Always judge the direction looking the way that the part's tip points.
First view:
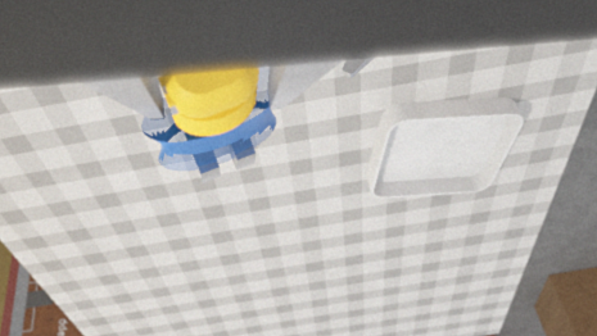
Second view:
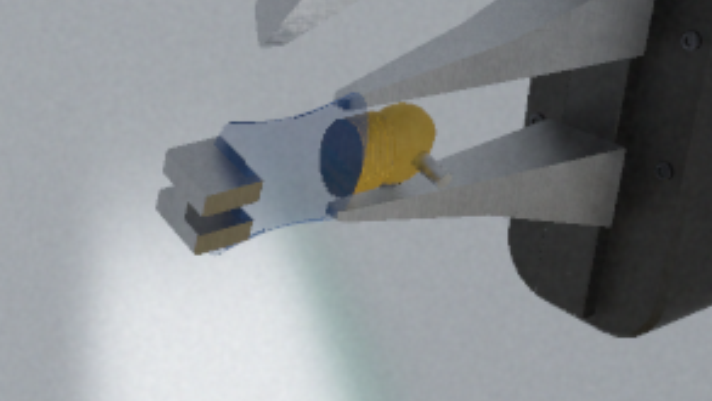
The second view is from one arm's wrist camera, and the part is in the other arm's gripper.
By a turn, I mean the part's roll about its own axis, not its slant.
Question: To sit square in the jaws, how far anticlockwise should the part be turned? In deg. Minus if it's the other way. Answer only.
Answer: -16
